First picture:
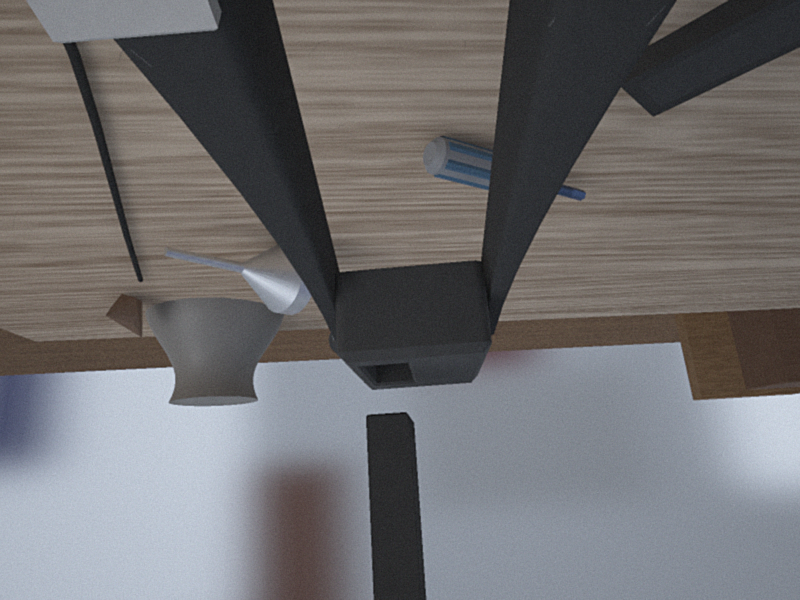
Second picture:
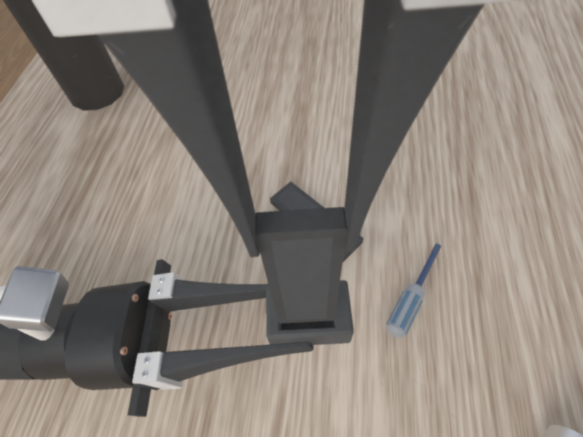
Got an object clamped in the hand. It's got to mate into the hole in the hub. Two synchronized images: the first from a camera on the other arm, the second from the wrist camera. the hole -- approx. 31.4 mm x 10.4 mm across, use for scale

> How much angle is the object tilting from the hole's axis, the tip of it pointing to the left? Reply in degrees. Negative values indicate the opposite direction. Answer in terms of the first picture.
0
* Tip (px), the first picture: (392, 418)
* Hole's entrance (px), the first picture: (390, 375)
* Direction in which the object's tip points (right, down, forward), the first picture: [-0.06, -0.95, 0.30]
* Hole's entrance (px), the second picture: (306, 319)
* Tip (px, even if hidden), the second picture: (306, 313)
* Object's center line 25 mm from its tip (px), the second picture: (305, 297)
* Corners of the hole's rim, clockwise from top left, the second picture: (278, 312), (333, 309), (334, 327), (279, 329)
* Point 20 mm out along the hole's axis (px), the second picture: (305, 307)
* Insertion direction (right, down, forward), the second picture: [0.06, 0.53, 0.84]
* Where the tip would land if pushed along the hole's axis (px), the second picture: (306, 319)
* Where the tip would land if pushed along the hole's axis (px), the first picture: (390, 375)

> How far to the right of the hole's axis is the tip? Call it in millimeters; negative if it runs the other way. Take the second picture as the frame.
0.0
